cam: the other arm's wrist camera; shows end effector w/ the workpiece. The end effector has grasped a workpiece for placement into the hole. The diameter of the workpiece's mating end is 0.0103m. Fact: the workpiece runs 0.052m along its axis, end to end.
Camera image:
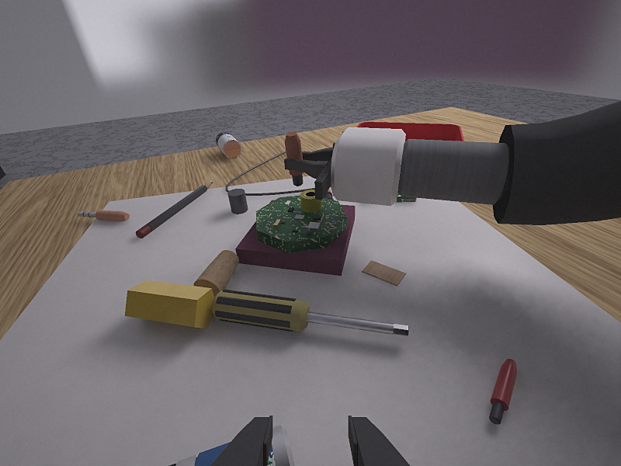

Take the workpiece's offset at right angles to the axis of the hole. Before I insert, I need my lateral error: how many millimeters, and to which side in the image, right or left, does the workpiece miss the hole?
11.9 mm, left
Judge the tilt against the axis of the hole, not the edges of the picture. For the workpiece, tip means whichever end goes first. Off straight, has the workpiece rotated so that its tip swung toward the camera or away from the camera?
Away from the camera
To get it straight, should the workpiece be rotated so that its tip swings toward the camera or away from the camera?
Toward the camera
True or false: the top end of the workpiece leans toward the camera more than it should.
True
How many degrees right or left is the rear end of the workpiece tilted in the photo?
2.7° left.
